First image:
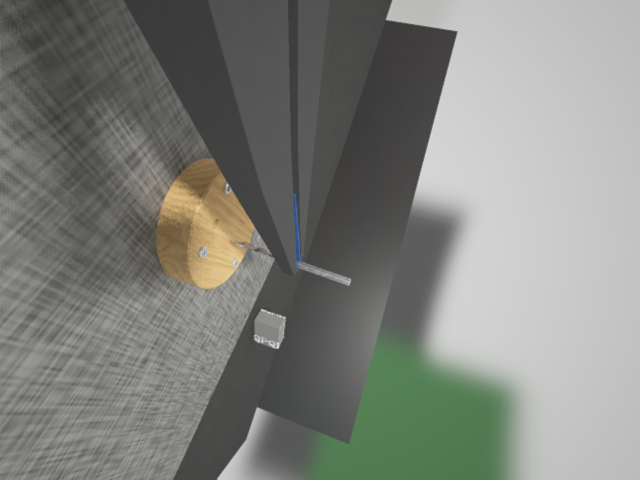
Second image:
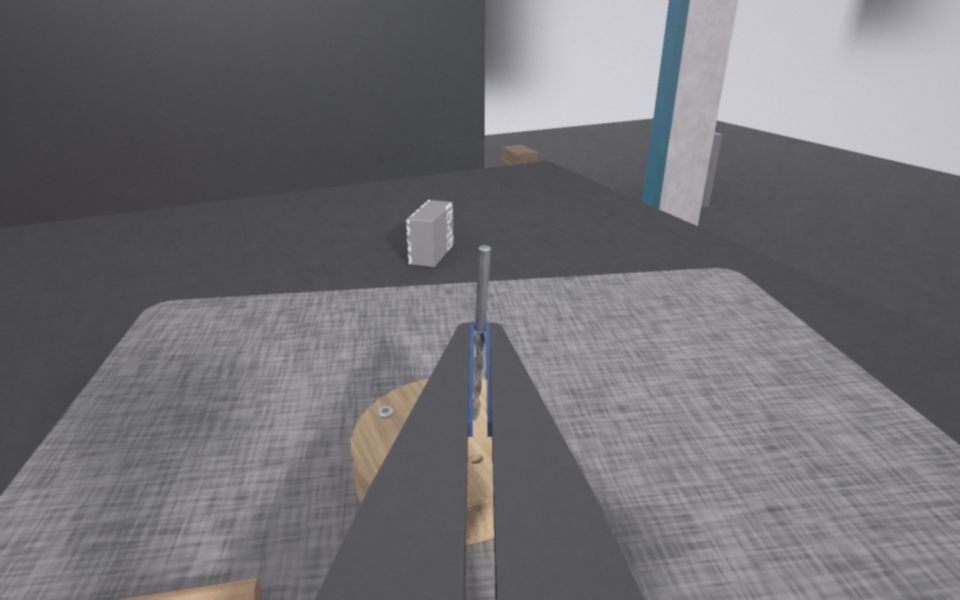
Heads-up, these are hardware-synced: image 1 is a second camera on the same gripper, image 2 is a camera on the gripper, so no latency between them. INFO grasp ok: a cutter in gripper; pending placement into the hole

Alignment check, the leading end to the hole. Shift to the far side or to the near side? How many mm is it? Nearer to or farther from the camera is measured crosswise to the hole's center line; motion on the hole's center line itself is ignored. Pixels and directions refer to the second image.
near side, 9.6 mm

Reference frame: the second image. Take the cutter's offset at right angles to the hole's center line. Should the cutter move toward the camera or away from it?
toward

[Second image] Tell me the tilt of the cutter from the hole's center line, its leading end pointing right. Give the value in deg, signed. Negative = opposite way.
-2.8

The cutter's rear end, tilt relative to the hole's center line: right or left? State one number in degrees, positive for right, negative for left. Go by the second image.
+2.8
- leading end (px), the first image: (235, 241)
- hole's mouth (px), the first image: (216, 223)
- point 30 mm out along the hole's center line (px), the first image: (278, 242)
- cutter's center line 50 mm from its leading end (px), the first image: (336, 277)
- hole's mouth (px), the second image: (475, 458)
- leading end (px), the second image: (475, 417)
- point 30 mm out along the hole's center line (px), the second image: (475, 374)
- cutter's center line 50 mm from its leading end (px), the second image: (483, 268)
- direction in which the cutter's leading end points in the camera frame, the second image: [-0.05, 0.89, 0.46]
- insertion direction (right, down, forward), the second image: [0.00, 0.89, 0.46]
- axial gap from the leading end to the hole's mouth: 7.6 mm
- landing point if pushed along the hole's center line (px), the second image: (475, 436)
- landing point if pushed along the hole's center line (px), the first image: (220, 237)
